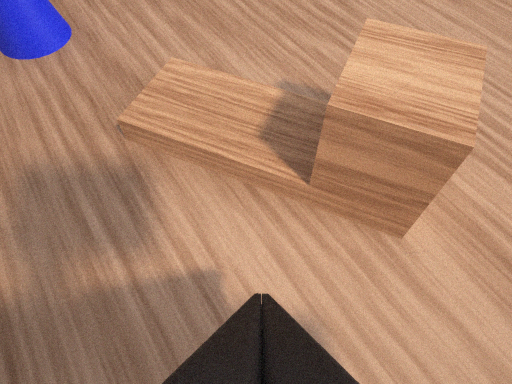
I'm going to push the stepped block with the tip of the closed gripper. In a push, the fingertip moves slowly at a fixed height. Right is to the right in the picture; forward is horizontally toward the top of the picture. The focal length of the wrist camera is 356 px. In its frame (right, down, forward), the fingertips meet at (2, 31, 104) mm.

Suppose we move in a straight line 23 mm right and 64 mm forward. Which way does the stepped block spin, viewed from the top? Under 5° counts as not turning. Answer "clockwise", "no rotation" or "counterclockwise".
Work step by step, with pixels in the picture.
The push goes from (261, 298) to (320, 134).
In the picture, it goes mostly up.
The center of mass is at (324, 130). Projected to the push's height, it's at (329, 106).
The push's line passes through the center of mass.
Pushing up, through the center of mass, slides it with almost no turn.
Answer: no rotation
